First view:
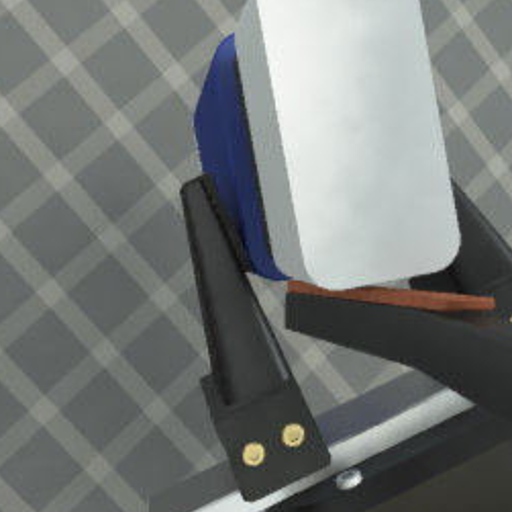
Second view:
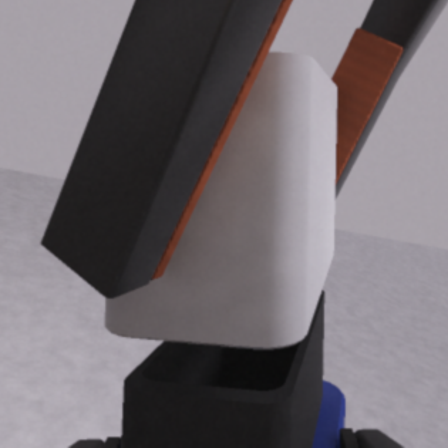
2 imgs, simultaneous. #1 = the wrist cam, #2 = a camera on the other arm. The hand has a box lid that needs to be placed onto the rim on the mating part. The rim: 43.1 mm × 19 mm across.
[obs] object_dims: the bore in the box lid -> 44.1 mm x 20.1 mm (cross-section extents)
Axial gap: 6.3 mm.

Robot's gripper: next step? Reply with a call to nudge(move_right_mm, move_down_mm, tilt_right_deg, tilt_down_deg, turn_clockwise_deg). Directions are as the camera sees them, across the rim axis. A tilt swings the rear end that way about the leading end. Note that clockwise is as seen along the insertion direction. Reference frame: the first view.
nudge(0.3, -0.4, 0, 0, 0)
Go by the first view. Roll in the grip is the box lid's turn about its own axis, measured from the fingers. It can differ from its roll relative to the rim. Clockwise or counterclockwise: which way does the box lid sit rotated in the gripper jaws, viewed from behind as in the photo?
Counterclockwise
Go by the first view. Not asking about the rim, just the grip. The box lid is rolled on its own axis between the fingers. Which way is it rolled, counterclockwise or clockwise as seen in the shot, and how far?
Counterclockwise, 13.0°
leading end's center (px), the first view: [317, 138]
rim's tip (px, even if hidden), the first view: [311, 140]
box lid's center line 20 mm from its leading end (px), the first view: [343, 124]
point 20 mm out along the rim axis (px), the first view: [335, 126]
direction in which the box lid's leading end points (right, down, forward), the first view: [-0.09, -0.01, 1.00]
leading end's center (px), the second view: [245, 281]
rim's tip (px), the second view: [247, 325]
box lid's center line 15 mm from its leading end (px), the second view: [248, 177]
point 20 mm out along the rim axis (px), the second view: [251, 186]
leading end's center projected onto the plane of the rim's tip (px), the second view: [244, 326]
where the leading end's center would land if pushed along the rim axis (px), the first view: [310, 142]
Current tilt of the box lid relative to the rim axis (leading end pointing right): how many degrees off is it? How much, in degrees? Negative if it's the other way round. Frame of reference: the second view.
0.0
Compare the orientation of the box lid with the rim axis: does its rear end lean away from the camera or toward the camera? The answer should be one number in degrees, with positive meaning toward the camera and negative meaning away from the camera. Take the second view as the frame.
0.4
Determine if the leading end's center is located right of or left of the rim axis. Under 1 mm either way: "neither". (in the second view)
neither
